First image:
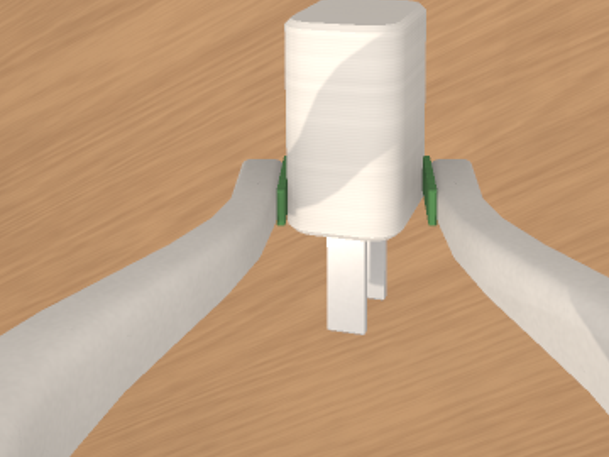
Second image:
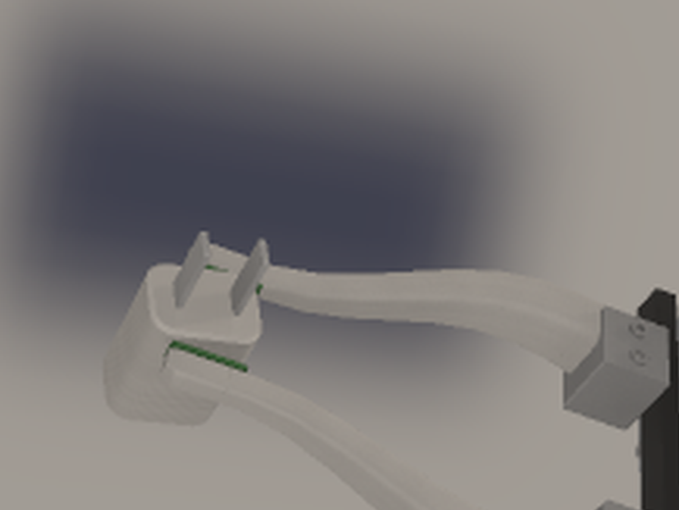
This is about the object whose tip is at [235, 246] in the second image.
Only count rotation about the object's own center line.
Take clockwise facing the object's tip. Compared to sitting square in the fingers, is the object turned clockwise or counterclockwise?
Counterclockwise
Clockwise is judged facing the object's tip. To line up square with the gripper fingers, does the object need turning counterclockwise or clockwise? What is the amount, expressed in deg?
Clockwise, 16°
